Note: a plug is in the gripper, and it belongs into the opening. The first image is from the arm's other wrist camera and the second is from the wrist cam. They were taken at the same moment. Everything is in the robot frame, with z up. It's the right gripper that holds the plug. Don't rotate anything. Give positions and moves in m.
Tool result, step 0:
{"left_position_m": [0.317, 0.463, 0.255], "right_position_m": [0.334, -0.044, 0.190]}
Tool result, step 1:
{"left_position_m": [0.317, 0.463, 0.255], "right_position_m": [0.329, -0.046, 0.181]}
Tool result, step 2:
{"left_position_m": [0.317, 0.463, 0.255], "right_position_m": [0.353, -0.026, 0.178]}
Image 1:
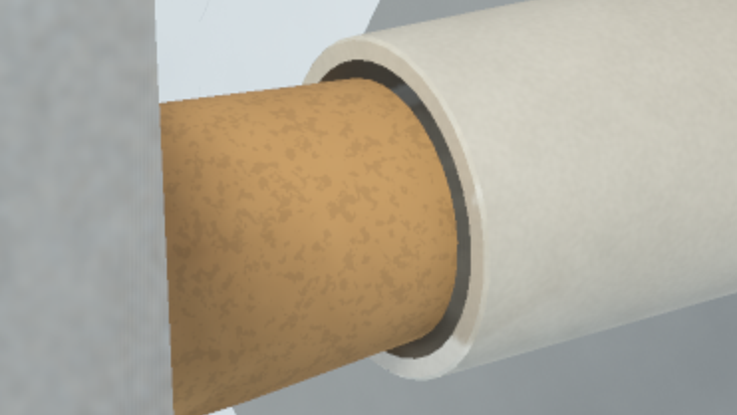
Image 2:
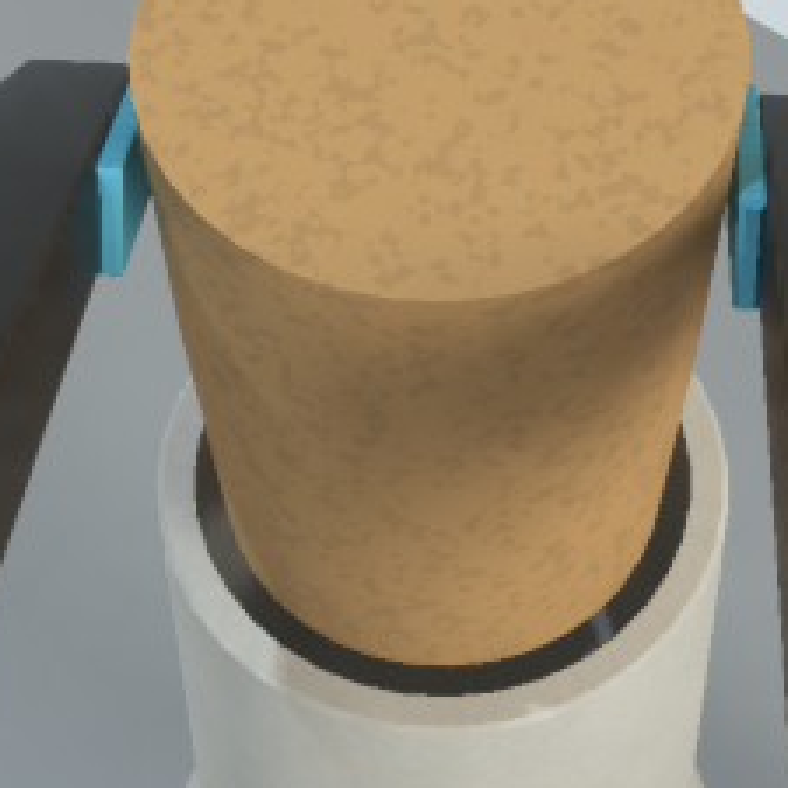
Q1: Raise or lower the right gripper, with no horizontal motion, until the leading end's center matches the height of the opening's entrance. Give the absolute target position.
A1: [0.353, -0.026, 0.178]
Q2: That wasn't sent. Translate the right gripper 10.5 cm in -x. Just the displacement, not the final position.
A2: [-0.105, 0.000, 0.000]
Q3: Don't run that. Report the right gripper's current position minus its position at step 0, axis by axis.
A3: [0.019, 0.018, -0.012]
